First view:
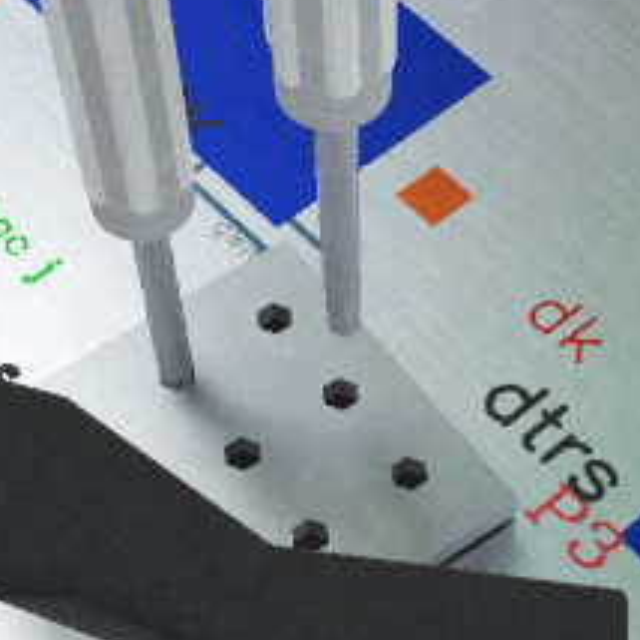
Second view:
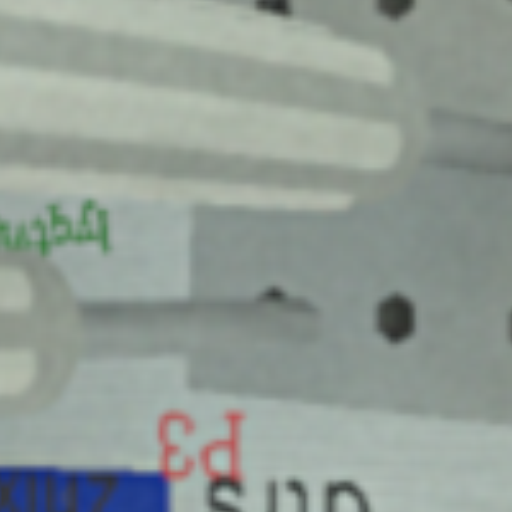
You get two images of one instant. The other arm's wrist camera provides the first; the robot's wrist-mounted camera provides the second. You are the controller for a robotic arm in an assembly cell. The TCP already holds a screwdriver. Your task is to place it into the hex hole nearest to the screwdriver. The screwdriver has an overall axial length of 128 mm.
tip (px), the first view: (344, 324)
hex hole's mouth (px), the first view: (340, 394)
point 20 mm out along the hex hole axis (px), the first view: (336, 324)
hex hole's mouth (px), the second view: (396, 318)
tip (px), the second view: (304, 323)
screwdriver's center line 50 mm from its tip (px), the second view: (42, 331)
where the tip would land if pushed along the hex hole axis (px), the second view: (386, 321)
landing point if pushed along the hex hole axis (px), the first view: (347, 399)
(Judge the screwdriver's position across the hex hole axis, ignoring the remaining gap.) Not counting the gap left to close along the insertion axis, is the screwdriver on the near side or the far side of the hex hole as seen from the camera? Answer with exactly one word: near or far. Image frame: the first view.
near
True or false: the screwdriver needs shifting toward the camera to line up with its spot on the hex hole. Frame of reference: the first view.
False
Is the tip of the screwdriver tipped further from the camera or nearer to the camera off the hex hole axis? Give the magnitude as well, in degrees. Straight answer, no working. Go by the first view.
0.0°
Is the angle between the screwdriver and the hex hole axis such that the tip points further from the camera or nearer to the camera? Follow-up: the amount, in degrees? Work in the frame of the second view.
0.0°
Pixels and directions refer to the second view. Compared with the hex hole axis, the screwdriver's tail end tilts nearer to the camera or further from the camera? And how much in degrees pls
0.0°
